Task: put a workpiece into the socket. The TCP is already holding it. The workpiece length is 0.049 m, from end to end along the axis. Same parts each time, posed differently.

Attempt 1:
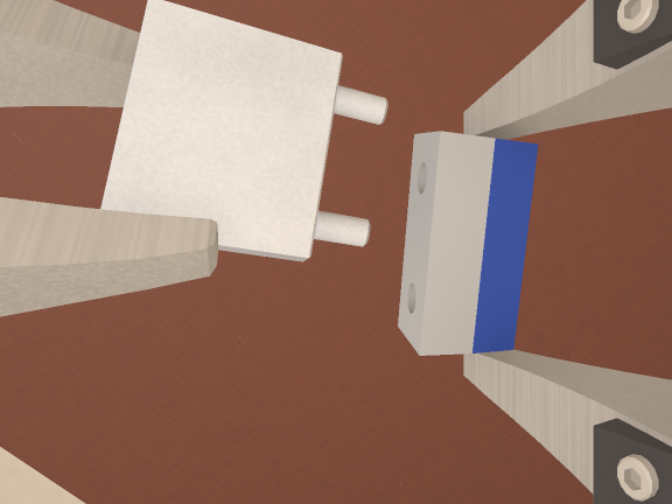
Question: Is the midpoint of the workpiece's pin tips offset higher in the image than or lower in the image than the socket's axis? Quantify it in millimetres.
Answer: 15.2 mm higher
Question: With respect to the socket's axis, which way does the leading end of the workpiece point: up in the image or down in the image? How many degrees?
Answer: 6.8° down
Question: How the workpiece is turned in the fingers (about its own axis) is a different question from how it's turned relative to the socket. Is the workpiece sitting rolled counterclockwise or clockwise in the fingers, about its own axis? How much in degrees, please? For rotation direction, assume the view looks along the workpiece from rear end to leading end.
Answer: 28.6° clockwise
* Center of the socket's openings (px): [416, 239]

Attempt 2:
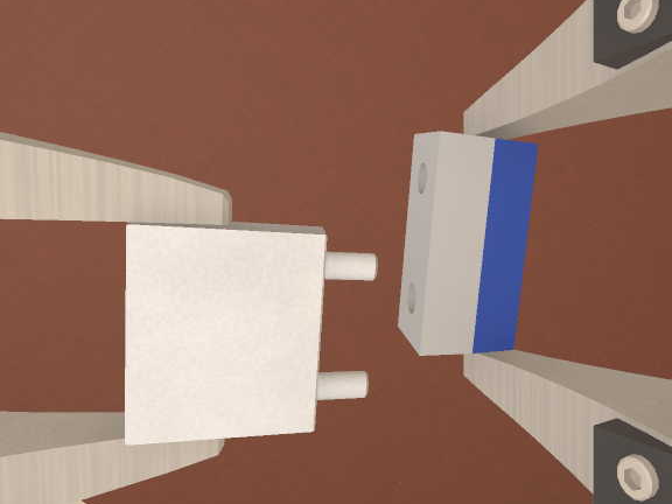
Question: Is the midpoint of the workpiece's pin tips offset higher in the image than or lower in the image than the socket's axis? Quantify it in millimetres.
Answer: 21.0 mm lower
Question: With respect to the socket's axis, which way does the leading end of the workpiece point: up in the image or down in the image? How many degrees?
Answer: 0.5° down
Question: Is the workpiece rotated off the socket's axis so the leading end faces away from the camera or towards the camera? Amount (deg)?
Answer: 2.0° towards
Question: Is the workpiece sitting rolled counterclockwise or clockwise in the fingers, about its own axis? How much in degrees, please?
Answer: 0.0°
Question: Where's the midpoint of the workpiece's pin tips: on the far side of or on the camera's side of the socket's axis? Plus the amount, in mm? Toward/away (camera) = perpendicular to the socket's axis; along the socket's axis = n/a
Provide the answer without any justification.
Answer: 5.5 mm to the far side
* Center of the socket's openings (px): [416, 239]

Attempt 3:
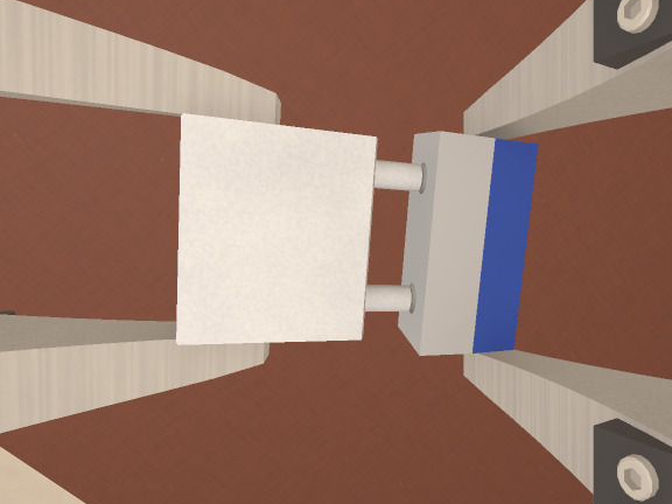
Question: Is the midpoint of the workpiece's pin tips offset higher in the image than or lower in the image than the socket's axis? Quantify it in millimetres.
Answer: 0.0 mm
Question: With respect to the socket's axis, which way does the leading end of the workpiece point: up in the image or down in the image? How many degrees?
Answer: 0.0°
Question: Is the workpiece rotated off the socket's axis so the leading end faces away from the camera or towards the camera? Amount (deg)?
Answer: 0.0°
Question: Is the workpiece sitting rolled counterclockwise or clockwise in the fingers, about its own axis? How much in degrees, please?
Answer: 0.0°
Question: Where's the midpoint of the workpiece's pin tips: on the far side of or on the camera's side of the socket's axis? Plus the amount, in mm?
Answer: 0.0 mm
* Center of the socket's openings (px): [416, 239]

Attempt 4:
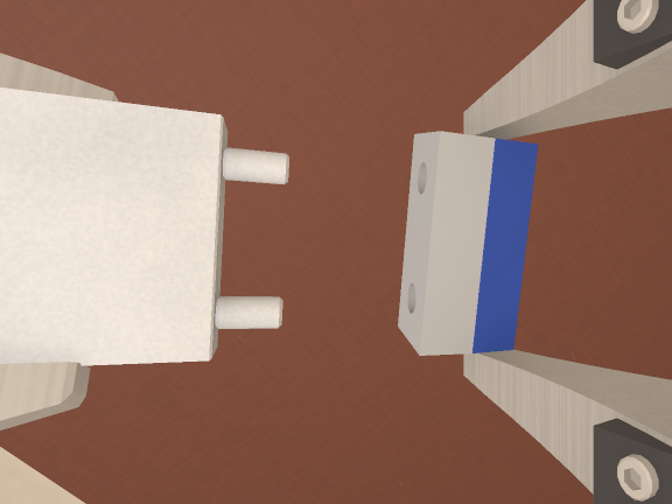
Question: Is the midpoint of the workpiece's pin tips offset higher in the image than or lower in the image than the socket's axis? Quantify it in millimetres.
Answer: 1.6 mm lower
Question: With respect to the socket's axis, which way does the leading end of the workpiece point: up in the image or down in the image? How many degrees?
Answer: 0.0°
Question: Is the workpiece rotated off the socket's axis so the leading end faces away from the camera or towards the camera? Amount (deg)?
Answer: 0.0°
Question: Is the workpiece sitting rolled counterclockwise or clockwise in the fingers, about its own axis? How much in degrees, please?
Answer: 19.3° clockwise
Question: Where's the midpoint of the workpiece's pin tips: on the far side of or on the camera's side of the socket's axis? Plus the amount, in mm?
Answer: 7.7 mm to the camera's side
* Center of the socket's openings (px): [416, 239]

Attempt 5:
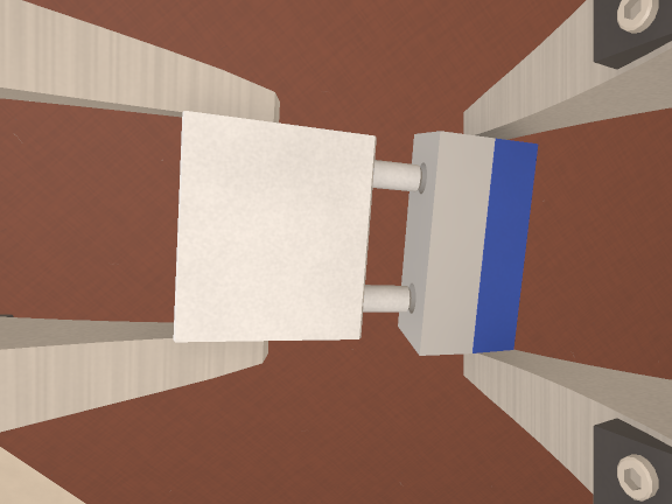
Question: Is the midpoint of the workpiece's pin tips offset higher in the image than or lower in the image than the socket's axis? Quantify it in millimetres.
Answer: 0.1 mm lower
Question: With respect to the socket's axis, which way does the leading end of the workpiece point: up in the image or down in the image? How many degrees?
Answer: 0.7° down
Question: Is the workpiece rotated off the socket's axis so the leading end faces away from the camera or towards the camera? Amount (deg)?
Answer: 0.3° towards
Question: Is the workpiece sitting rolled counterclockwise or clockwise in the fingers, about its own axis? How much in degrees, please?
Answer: 0.0°
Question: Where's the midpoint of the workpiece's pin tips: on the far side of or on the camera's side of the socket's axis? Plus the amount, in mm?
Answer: 0.5 mm to the far side
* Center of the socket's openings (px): [416, 239]

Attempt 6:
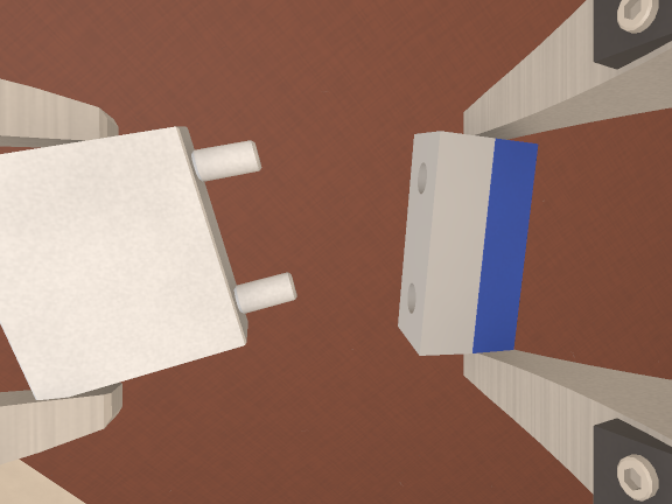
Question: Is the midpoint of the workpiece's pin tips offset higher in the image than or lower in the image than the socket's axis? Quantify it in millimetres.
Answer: 2.1 mm higher
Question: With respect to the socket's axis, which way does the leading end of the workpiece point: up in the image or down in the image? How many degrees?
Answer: 16.8° up
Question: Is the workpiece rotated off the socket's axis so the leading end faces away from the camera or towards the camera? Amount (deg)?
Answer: 2.4° towards
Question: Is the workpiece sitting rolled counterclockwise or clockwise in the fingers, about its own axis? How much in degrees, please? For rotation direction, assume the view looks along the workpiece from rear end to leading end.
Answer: 13.1° clockwise
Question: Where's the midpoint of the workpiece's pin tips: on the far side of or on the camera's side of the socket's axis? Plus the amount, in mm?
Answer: 0.9 mm to the camera's side
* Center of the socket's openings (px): [416, 239]

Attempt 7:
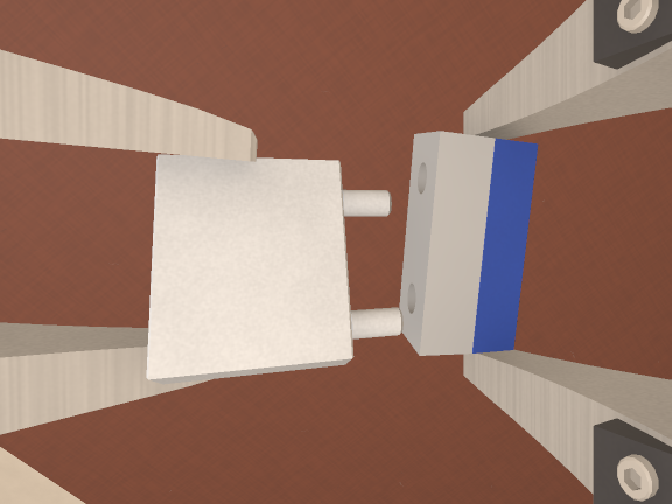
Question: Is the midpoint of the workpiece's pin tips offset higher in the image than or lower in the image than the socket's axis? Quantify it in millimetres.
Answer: 5.2 mm lower
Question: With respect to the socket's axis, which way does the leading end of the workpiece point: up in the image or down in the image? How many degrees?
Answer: 3.8° up
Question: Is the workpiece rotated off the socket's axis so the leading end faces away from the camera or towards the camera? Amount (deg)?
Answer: 0.9° towards
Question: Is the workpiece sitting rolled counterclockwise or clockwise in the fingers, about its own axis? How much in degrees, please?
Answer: 27.9° counterclockwise
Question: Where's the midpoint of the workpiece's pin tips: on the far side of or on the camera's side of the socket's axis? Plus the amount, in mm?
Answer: 1.1 mm to the far side
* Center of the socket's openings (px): [416, 239]

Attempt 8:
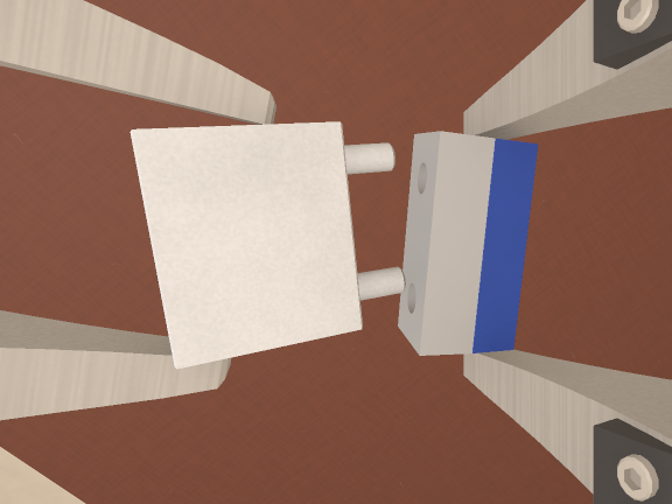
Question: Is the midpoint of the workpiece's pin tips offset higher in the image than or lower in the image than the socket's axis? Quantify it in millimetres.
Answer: 4.4 mm higher
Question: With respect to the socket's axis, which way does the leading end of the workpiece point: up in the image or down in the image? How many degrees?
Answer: 10.3° up
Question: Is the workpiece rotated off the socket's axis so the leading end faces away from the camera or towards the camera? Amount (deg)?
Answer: 4.0° away
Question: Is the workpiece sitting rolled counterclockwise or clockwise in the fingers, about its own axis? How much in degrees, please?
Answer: 1.4° counterclockwise
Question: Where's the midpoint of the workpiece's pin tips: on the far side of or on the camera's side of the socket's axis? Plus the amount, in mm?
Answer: 0.4 mm to the camera's side
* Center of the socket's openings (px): [416, 239]
